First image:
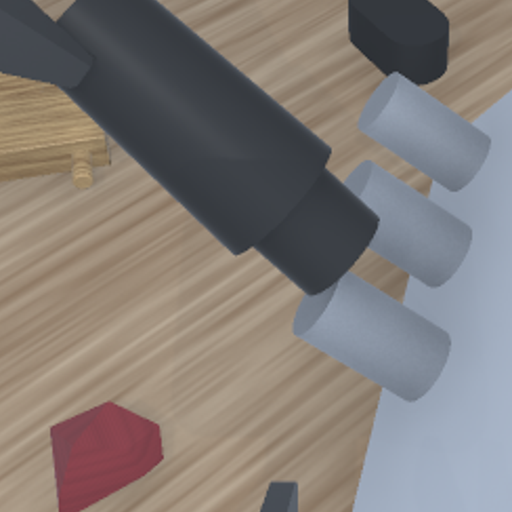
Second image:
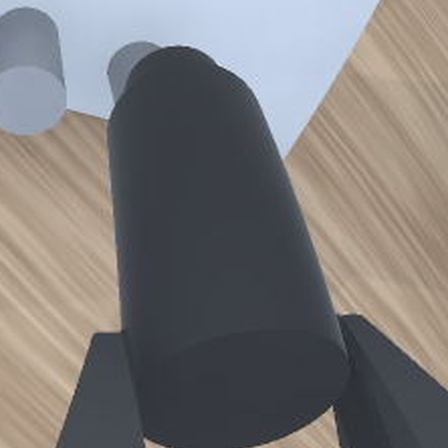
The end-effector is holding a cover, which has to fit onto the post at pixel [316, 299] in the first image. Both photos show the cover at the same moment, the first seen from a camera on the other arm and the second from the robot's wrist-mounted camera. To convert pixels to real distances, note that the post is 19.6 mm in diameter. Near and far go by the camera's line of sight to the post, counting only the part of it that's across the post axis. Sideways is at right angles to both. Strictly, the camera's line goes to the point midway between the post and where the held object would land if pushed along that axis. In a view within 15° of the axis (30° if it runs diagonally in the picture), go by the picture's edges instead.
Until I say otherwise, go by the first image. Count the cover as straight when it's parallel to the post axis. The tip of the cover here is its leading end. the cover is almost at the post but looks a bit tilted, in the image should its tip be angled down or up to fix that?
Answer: its tip should be angled up.

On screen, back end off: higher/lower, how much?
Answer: Higher, 10°

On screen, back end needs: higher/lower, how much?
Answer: Lower, 10°

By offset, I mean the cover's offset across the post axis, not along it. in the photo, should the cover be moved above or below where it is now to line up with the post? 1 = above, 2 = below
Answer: 2

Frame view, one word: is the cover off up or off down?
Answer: up

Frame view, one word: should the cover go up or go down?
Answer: down

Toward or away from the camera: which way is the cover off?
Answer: Toward the camera

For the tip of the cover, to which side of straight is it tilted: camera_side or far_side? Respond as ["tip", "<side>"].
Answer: ["tip", "camera_side"]
